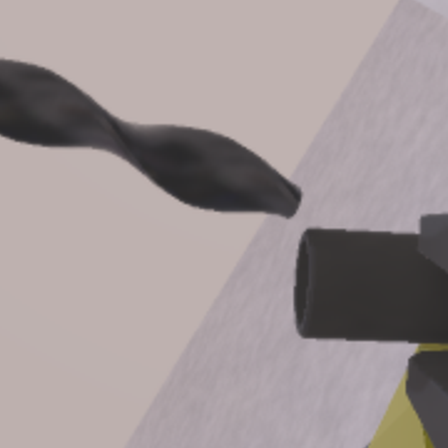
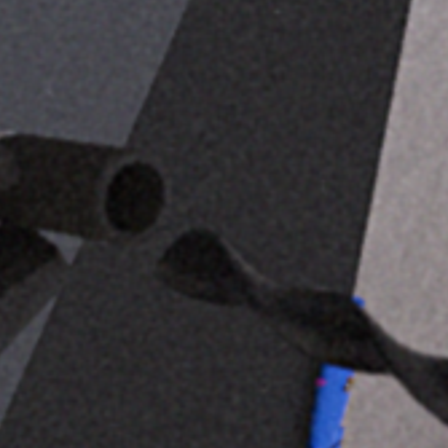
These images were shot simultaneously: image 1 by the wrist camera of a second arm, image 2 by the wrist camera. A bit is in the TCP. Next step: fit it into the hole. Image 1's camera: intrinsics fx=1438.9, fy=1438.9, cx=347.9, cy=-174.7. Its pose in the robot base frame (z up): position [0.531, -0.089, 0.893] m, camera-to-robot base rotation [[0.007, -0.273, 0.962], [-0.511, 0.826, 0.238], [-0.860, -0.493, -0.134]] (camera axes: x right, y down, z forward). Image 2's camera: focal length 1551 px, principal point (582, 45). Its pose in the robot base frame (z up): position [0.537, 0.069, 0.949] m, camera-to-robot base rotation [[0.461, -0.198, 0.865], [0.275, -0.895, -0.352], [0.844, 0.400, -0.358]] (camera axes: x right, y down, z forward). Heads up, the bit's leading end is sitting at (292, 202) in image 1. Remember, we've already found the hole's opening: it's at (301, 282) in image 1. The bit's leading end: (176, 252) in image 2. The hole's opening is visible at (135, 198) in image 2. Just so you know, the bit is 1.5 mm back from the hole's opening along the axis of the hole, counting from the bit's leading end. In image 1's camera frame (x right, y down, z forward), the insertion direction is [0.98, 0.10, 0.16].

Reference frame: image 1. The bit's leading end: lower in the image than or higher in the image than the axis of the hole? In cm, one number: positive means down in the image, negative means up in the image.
-0.8

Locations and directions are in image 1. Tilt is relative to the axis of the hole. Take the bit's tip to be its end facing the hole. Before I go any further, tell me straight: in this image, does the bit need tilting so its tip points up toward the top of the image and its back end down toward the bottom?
Yes
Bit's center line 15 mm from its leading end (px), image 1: (150, 149)
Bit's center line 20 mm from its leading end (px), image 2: (320, 322)
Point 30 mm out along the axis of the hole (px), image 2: (339, 232)
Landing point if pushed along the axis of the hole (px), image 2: (167, 250)
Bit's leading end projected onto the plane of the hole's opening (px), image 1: (307, 203)
